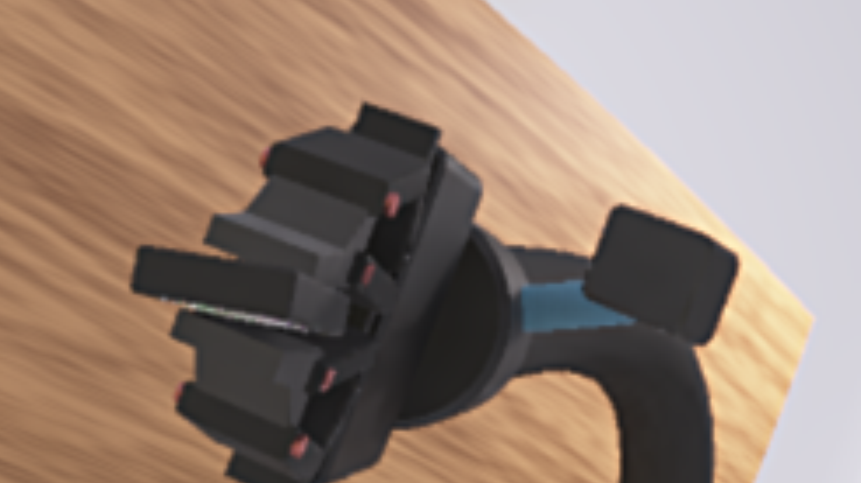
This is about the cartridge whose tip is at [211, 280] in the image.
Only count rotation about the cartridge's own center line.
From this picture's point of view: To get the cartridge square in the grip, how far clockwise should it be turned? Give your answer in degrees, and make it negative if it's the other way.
11.6
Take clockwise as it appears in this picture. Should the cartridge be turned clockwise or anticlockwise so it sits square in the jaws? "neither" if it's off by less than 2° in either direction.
clockwise
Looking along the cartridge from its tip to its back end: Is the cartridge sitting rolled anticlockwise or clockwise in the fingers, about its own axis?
anticlockwise
